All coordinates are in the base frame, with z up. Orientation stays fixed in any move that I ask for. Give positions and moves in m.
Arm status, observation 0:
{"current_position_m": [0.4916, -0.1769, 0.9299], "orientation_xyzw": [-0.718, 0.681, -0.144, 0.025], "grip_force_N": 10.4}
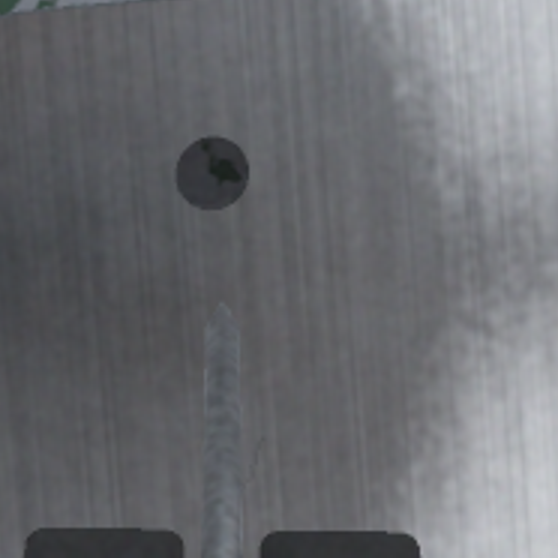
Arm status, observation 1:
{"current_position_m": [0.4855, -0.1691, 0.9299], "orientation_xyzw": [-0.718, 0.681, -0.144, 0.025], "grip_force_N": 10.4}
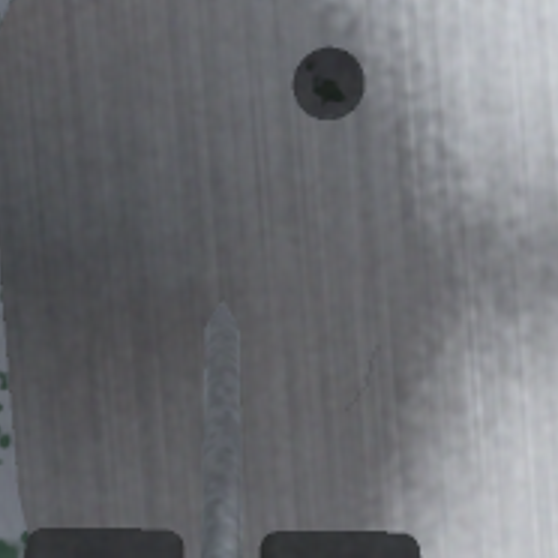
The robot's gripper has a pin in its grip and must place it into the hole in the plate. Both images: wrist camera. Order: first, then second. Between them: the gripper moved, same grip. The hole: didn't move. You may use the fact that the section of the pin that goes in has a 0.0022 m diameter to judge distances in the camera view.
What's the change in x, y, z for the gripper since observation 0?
[-0.0061, 0.0078, 0.0000]

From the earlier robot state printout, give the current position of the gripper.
[0.4855, -0.1691, 0.9299]
